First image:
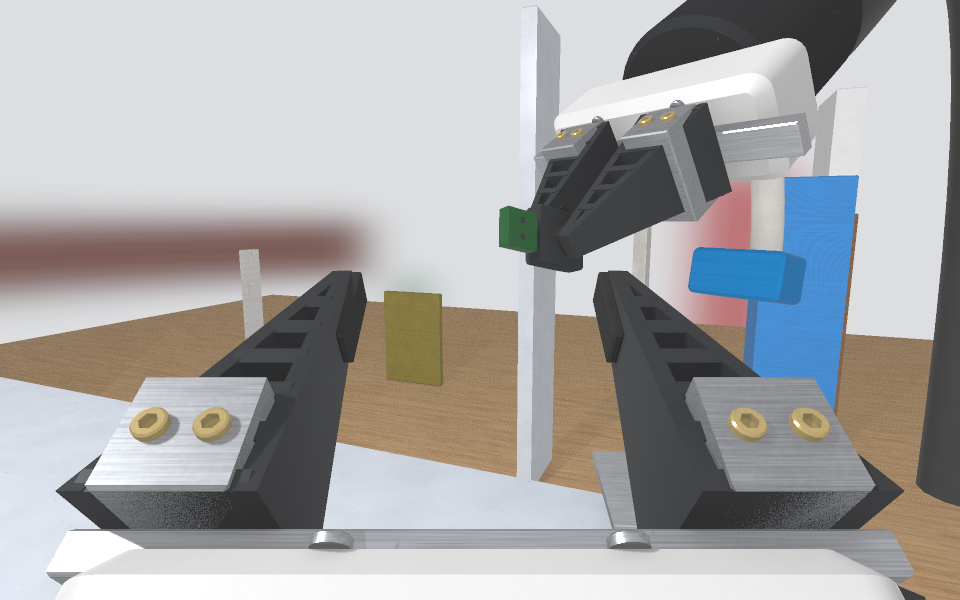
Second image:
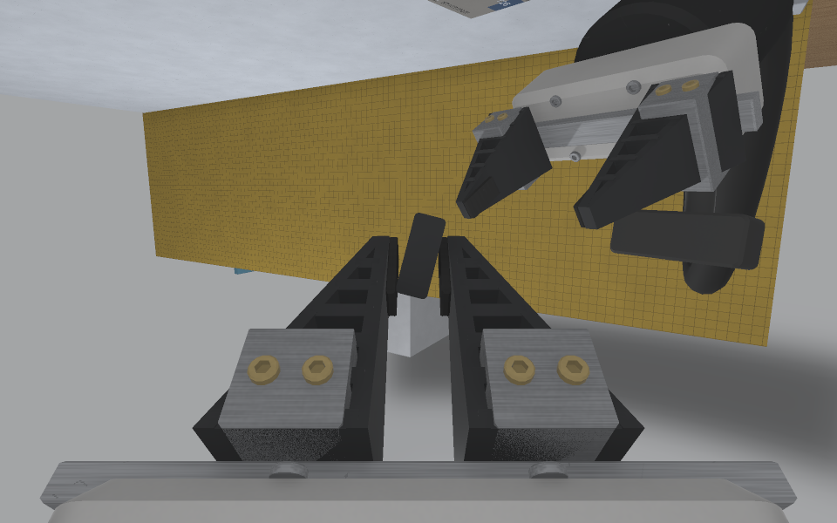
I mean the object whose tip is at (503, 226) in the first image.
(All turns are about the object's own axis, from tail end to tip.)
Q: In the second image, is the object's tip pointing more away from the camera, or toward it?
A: Away
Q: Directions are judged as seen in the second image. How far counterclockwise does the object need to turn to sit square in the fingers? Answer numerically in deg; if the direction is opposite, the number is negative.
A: 14.4
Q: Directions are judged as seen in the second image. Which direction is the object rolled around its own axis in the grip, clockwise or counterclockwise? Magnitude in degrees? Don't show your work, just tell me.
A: 14.4 degrees clockwise
